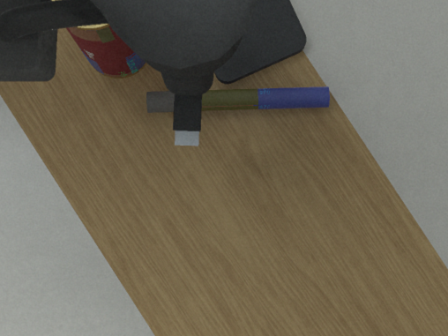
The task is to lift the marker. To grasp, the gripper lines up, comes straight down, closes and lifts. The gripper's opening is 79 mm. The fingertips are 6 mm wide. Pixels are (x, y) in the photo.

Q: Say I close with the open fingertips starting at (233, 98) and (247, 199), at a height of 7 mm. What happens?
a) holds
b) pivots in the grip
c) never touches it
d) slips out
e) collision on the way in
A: e
